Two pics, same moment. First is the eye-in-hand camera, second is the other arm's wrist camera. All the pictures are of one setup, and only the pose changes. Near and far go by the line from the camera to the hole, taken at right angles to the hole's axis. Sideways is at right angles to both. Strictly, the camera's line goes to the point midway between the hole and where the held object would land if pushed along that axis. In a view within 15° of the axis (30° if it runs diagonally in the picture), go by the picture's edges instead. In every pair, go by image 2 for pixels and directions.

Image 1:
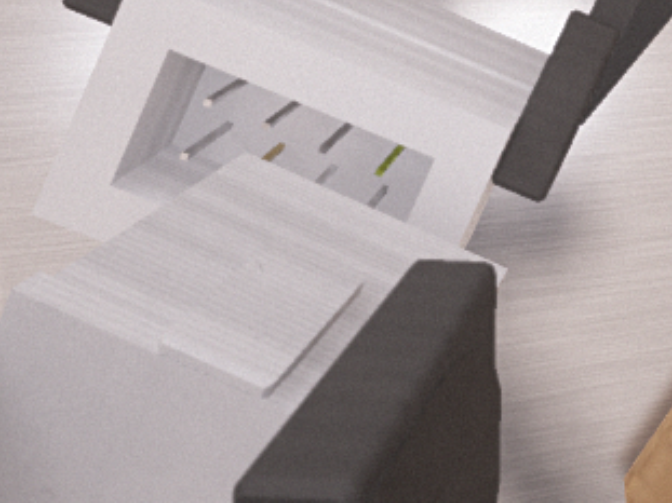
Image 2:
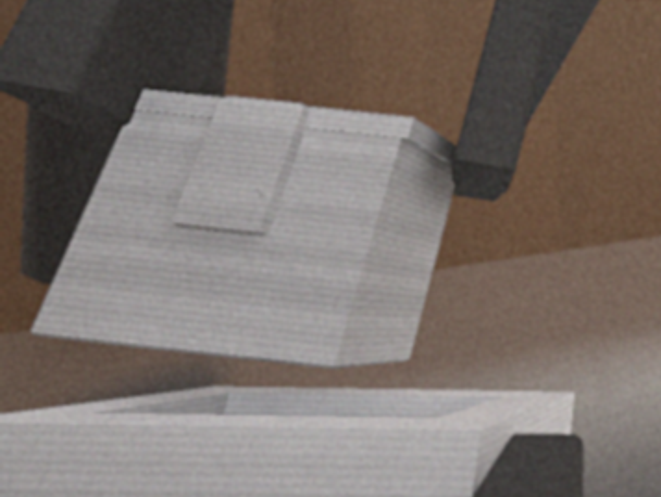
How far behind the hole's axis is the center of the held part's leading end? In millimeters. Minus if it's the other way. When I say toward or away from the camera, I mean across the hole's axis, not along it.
9.6
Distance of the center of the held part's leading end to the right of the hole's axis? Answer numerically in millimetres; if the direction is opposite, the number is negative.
-7.6
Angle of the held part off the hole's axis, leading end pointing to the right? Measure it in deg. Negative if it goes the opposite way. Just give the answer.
-5
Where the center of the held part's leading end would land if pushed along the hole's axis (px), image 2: (225, 397)

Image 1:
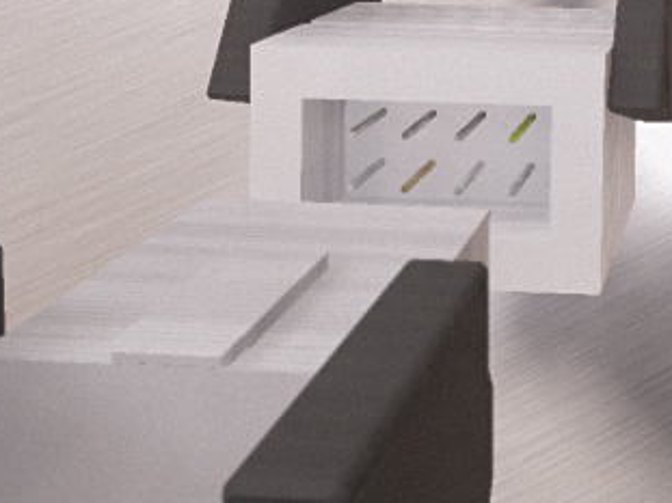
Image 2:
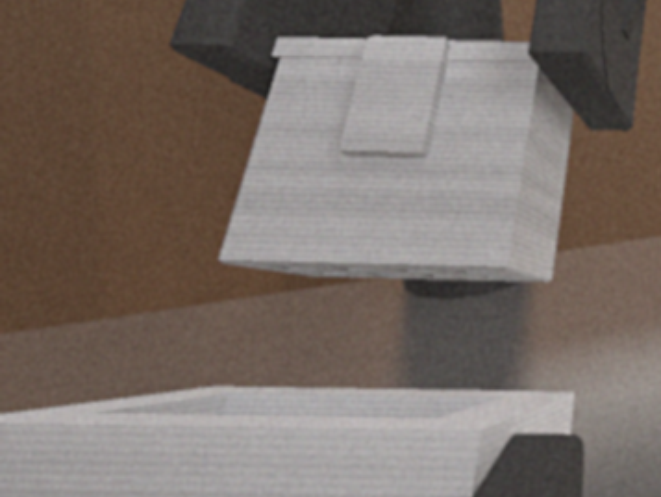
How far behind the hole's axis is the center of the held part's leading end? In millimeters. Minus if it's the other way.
3.8
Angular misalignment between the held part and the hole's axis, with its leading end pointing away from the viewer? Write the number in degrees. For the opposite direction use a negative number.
-1
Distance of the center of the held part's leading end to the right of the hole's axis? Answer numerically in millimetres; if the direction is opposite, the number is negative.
4.5
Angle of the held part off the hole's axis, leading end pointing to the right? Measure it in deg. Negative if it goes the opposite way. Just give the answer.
-1
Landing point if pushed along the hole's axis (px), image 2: (377, 397)

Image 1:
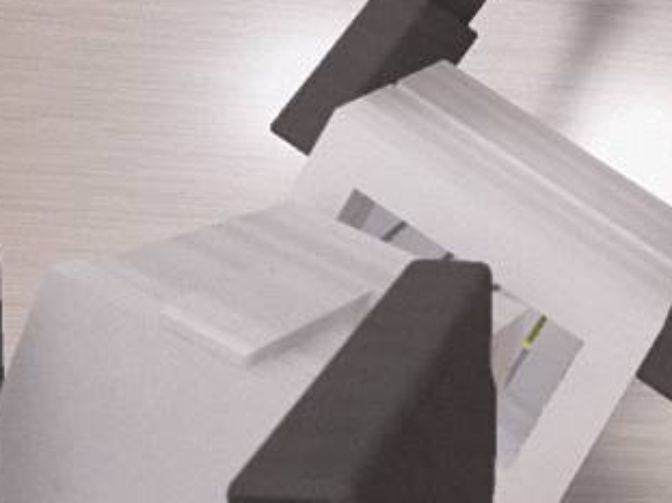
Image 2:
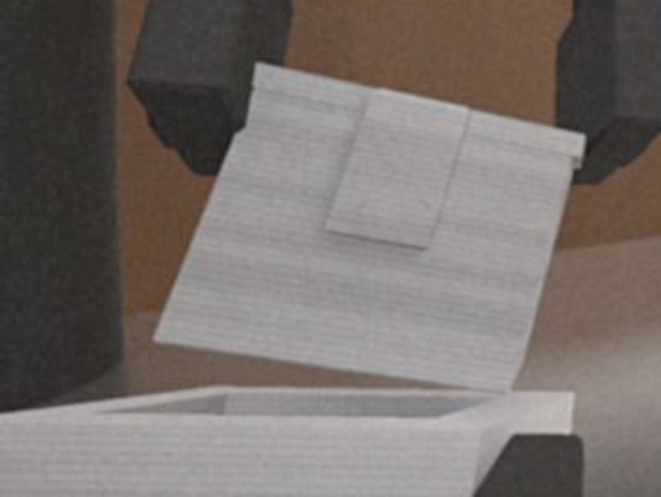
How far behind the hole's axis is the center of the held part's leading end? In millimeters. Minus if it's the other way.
-2.0
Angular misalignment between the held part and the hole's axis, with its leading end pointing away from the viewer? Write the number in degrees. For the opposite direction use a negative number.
8
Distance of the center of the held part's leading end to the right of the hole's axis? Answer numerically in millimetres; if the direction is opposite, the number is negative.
2.7
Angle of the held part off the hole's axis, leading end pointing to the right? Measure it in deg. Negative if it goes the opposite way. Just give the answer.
-7
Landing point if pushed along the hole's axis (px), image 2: (354, 405)
